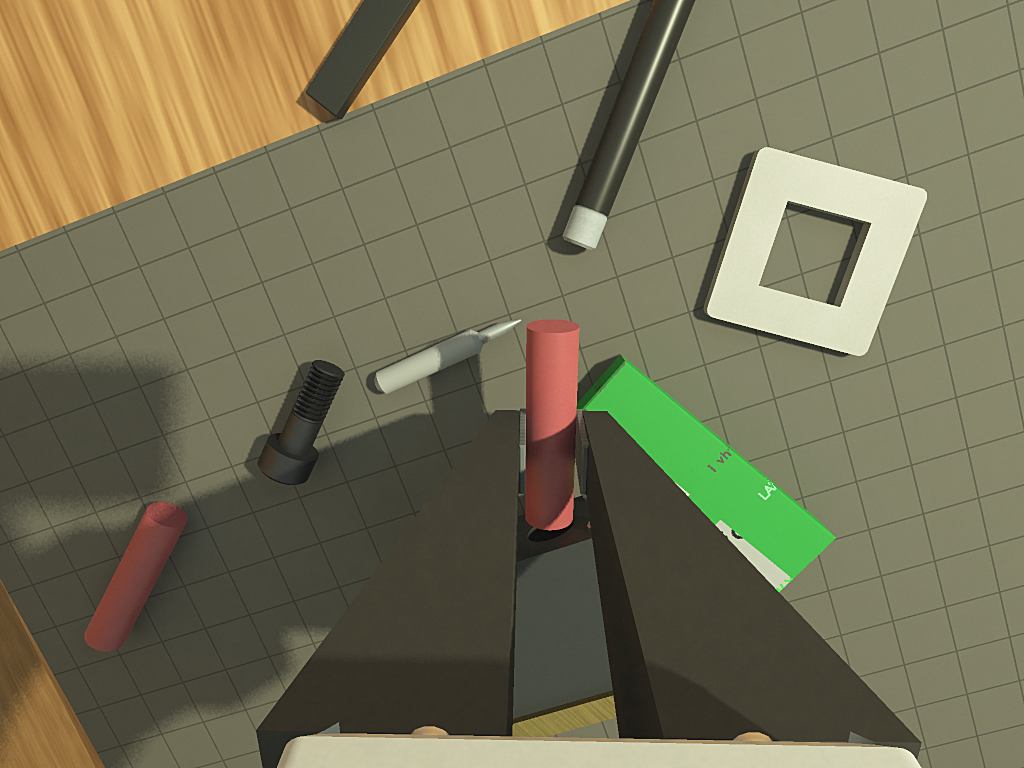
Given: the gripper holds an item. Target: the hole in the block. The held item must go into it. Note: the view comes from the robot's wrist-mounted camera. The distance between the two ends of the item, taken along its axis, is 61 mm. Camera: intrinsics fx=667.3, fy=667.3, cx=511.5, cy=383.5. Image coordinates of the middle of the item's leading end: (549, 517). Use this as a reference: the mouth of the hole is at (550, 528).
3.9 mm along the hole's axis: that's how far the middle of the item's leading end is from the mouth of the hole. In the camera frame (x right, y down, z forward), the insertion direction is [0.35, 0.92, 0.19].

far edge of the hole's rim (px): (547, 519)
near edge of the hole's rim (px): (554, 538)
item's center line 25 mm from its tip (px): (550, 443)
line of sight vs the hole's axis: 66°
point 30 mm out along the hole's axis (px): (517, 440)
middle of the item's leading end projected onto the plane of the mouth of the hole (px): (553, 528)
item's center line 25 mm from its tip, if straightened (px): (521, 443)
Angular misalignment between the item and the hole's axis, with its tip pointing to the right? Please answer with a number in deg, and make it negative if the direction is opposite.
-19
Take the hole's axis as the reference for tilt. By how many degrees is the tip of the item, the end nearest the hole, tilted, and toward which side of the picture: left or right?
19° to the left
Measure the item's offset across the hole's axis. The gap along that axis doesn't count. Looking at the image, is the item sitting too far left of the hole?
No
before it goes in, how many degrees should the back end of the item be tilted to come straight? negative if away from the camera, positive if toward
-11°
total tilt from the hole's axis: 22°
